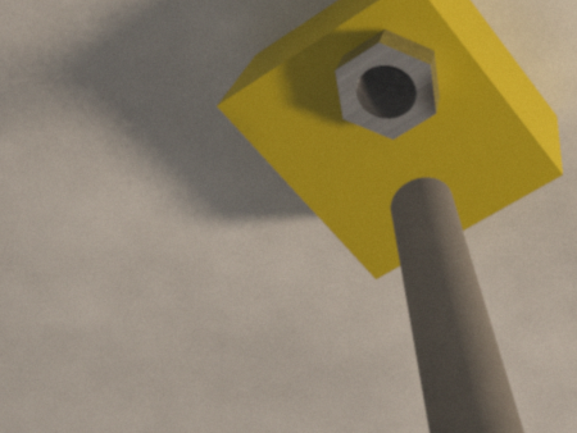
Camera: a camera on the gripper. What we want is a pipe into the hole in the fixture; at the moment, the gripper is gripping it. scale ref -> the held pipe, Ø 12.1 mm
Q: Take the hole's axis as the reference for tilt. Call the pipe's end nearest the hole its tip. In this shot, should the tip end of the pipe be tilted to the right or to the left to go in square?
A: It should be tilted to the right.

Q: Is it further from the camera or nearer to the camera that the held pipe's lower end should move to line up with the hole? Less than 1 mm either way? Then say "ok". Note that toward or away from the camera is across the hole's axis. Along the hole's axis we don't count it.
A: Nearer

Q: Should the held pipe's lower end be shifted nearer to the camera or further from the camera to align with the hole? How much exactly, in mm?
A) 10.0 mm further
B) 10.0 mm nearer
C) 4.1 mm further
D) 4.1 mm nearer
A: B

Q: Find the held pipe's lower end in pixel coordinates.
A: [421, 203]

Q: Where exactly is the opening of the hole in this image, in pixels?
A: [386, 92]

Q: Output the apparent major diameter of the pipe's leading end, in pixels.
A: 63

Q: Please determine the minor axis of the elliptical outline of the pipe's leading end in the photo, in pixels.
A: 50

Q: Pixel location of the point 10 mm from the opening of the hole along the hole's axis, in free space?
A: [378, 116]

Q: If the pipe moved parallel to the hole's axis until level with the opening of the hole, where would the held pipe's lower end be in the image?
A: [433, 144]

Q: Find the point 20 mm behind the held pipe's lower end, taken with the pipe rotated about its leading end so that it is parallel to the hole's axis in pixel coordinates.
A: [407, 278]
